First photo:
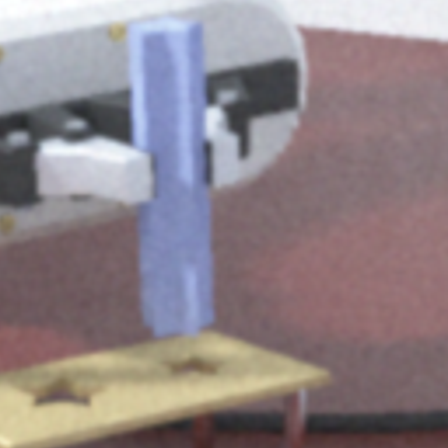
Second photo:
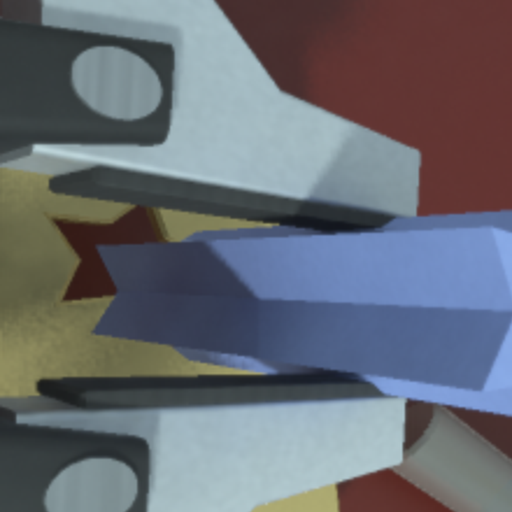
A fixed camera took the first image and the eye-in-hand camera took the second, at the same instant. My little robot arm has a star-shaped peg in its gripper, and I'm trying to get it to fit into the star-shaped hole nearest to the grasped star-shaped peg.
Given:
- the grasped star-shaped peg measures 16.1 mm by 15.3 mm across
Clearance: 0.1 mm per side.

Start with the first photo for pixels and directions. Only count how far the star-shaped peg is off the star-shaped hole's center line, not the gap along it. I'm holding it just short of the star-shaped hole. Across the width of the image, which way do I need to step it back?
To the right.
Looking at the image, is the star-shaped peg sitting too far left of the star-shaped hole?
Yes
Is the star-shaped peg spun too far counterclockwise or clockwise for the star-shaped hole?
Clockwise
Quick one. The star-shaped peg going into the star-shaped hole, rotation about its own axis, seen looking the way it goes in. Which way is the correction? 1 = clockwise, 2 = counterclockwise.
2
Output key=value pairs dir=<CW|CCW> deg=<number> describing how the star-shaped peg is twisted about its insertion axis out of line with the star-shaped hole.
dir=CW deg=7
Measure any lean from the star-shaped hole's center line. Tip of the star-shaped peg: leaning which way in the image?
Right
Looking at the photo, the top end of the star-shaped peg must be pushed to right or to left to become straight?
right
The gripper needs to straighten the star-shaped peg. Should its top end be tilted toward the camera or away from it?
away
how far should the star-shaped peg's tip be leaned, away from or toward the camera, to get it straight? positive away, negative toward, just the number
-3°
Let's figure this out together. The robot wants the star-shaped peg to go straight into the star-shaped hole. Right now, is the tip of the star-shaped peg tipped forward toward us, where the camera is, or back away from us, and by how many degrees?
Back away from us, 3 degrees.
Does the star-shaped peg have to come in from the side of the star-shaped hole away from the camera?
No
